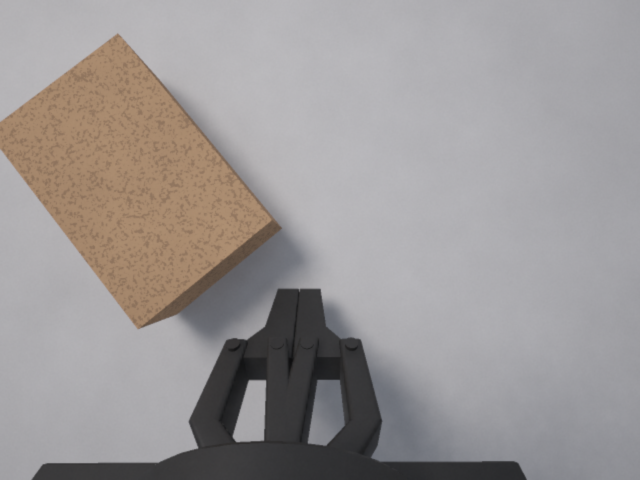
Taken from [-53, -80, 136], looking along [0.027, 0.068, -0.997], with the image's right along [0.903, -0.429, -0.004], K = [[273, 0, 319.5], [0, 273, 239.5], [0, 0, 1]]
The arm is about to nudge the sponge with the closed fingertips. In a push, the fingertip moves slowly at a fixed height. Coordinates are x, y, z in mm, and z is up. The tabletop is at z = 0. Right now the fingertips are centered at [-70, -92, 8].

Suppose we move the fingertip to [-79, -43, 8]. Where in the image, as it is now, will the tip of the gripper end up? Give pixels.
[237, 212]

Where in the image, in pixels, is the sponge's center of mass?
[149, 185]

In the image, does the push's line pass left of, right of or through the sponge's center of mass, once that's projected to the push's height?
Right of it

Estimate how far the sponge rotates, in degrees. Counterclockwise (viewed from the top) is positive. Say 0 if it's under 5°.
10

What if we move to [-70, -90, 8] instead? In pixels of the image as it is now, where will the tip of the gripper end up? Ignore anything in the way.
[297, 294]

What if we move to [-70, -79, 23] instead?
[282, 273]

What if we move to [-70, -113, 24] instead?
[318, 351]
